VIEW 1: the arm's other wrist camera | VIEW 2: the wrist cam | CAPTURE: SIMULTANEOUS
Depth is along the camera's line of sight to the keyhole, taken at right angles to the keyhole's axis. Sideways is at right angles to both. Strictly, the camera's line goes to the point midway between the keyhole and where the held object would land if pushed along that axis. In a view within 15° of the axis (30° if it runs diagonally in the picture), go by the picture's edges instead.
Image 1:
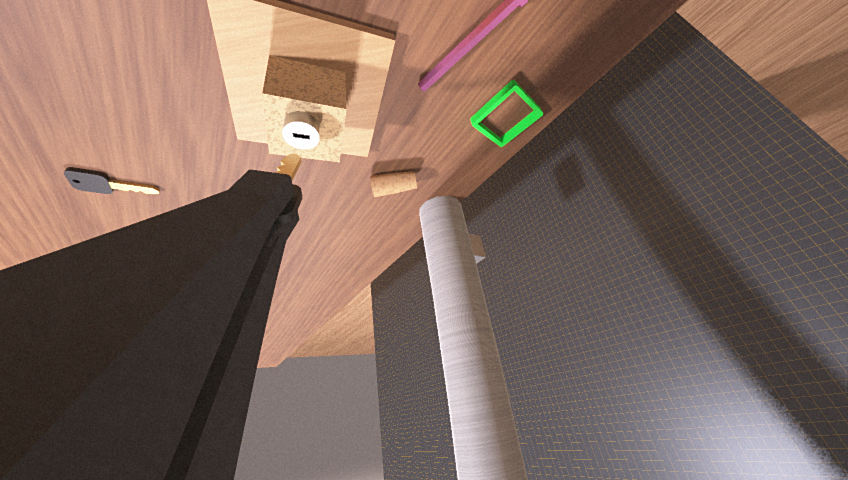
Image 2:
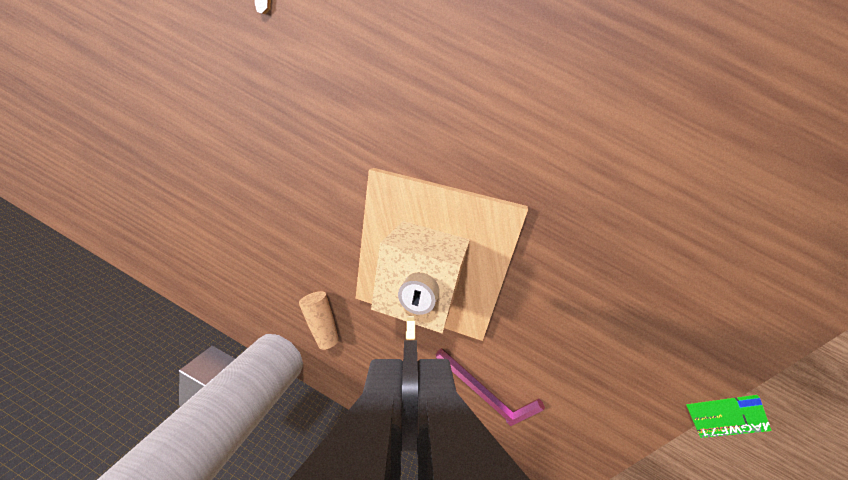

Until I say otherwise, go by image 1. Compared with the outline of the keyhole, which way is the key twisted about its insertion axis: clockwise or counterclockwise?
It's twisted counterclockwise.
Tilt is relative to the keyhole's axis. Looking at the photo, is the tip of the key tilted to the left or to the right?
To the right.
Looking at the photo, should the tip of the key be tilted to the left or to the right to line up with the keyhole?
To the left.
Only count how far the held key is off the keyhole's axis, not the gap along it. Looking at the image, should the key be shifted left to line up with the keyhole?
No
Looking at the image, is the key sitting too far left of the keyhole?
Yes
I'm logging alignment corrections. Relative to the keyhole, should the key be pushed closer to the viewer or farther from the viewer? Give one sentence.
It should be pushed farther from the viewer.
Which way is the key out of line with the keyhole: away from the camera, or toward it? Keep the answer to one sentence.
It is out of line toward the camera.
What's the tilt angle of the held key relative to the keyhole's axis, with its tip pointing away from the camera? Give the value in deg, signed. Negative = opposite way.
15
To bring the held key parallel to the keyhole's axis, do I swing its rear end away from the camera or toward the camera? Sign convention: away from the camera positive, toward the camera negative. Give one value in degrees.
15
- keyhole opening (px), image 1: (301, 136)
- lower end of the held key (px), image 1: (294, 156)
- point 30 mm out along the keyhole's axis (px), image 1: (298, 179)
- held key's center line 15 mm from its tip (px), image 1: (285, 171)
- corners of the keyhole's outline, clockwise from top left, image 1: (292, 132), (310, 135), (309, 139), (292, 137)
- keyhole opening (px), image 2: (416, 298)
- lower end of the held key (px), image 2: (410, 318)
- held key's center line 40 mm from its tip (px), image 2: (410, 394)
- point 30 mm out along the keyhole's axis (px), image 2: (392, 342)
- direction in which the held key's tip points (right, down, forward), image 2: [-0.04, -0.26, 0.96]
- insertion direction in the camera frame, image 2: [0.26, -0.36, 0.89]
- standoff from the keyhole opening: 17.3 mm
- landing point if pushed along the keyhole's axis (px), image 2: (422, 295)
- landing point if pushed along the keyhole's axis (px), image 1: (296, 131)
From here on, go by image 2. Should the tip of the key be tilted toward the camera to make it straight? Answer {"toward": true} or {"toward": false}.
{"toward": true}
